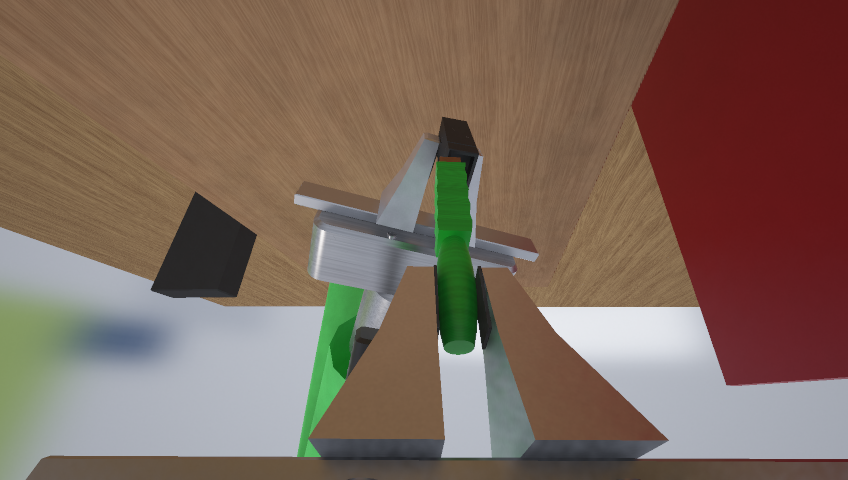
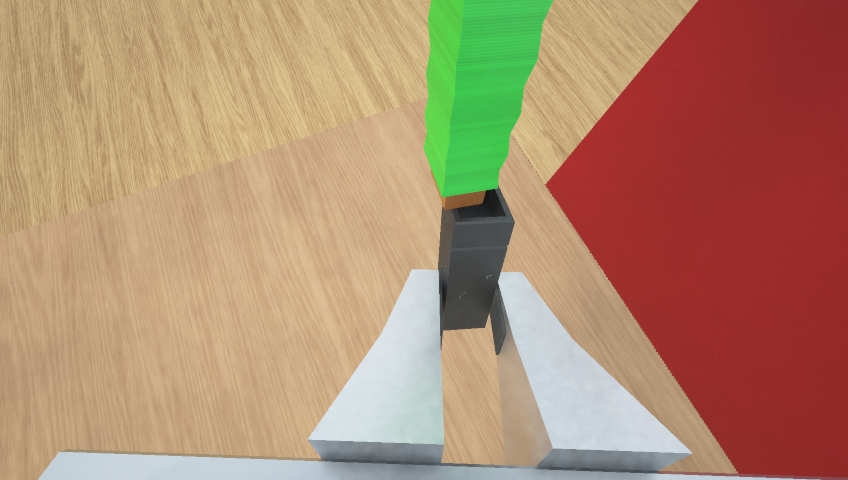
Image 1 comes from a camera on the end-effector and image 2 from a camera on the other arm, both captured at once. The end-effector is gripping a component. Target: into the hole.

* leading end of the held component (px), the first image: (448, 168)
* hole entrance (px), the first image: (459, 169)
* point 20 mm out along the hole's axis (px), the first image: (465, 194)
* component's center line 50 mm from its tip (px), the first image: (454, 272)
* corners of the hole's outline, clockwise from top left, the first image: (451, 152), (474, 156), (466, 184), (444, 180)
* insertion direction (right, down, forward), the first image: [-0.02, -0.61, 0.79]
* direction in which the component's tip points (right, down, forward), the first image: [0.02, -0.75, 0.67]
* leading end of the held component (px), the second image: (455, 188)
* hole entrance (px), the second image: (477, 198)
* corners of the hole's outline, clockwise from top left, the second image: (450, 183), (491, 181), (506, 216), (459, 218)
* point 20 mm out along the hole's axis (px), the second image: (492, 102)
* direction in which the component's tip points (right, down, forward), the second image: [-0.03, 0.58, 0.81]
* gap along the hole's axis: 2.3 mm
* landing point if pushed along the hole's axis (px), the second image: (454, 197)
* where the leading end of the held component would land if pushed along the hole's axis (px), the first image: (448, 165)

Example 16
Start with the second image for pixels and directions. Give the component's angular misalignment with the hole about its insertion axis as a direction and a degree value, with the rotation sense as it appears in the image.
anticlockwise 9 deg

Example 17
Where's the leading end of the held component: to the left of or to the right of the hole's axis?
left

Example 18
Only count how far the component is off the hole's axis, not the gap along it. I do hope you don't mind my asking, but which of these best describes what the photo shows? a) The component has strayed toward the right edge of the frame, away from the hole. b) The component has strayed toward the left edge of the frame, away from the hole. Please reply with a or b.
b

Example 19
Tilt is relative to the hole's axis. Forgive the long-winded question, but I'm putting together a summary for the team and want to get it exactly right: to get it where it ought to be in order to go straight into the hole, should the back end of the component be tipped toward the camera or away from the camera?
Away

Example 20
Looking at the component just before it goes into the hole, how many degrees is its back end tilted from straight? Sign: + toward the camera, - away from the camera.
+10°
